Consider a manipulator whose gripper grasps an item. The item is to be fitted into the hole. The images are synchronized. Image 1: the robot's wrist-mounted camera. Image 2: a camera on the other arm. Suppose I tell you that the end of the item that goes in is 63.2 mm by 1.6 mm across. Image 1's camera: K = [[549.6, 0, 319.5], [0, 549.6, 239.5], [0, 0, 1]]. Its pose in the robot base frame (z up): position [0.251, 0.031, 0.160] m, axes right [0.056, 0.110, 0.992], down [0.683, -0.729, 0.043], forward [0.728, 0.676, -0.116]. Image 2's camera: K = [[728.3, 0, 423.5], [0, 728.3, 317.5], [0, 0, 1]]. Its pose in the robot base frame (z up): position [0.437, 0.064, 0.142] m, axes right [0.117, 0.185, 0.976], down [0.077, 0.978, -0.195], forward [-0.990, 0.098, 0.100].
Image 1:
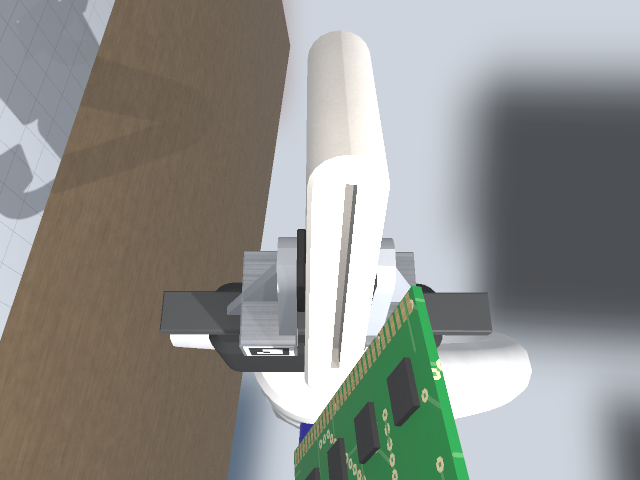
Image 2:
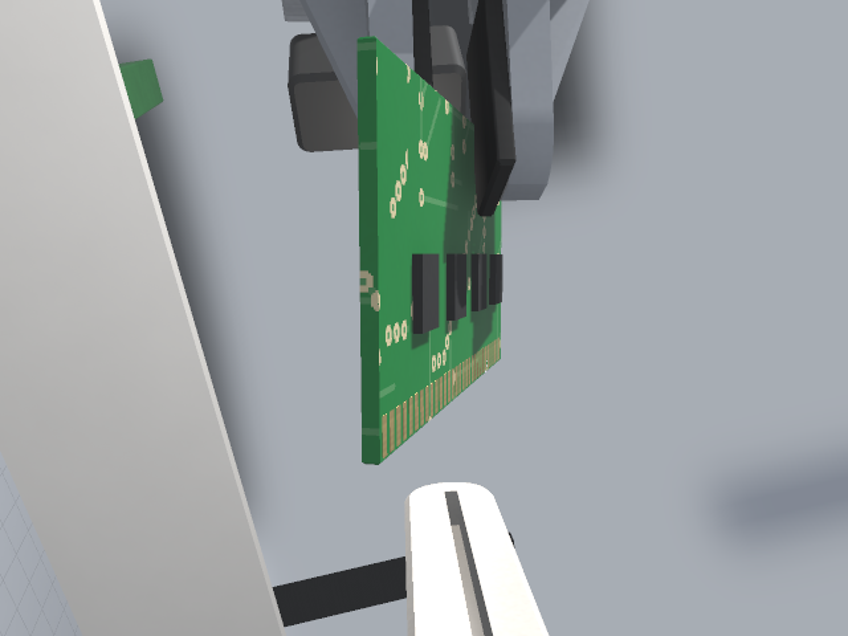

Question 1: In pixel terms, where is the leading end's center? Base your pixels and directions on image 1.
[344, 385]
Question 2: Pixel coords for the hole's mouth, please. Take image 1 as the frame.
[341, 293]
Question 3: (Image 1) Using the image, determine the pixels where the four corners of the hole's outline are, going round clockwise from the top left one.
[345, 186], [357, 186], [339, 366], [330, 366]
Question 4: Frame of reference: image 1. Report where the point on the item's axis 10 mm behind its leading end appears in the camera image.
[350, 435]
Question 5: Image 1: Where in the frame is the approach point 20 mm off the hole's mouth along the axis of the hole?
[345, 374]
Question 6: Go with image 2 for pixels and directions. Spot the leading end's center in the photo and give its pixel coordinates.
[454, 394]
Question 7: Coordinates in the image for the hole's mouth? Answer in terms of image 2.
[468, 571]
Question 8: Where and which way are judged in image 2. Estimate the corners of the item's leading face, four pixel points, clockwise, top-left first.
[366, 460], [490, 360], [499, 360], [384, 462]
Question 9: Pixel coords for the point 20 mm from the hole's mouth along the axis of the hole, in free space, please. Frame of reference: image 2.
[459, 416]
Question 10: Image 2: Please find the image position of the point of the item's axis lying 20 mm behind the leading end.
[454, 234]
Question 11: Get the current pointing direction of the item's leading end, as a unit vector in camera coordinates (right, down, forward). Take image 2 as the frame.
[0.00, 1.00, 0.09]
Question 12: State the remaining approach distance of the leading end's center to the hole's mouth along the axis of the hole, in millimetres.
22.6 mm
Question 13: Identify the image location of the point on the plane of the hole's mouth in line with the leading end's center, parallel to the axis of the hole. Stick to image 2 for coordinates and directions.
[464, 569]
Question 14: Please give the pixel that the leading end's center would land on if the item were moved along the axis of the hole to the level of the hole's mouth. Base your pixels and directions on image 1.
[339, 291]
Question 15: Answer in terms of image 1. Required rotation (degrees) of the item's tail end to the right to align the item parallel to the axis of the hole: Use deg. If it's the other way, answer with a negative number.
-3
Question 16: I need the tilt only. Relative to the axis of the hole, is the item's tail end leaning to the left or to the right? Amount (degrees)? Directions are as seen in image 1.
right, 3°
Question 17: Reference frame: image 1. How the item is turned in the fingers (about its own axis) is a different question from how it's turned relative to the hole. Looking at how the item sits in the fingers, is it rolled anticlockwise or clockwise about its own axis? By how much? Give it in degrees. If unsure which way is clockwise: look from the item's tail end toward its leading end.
clockwise, 20°
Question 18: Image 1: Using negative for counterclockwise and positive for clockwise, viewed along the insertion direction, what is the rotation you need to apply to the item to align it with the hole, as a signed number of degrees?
-17°
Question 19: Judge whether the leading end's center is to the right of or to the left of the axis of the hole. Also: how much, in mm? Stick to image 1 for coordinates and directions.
left, 0.4 mm
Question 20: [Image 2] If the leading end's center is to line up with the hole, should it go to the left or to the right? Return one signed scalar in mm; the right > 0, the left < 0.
0.5
